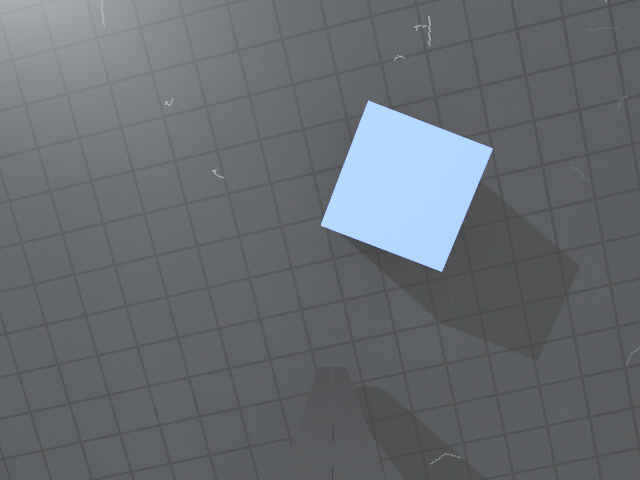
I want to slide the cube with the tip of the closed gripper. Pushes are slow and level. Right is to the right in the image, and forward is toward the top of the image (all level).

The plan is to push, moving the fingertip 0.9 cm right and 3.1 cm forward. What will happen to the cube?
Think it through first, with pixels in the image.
The push goes from (332, 376) to (378, 225).
In the image, it goes mostly up.
The center of mass is at (396, 188). Projected to the push's height, it's at (392, 189).
The push's line passes through the center of mass.
Pushing up, through the center of mass, slides it with almost no turn.
Answer: It slides along with almost no turn.

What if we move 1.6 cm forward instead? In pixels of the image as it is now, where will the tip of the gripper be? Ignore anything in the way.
(332, 299)

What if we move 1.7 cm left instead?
(248, 375)

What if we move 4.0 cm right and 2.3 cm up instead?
(599, 440)
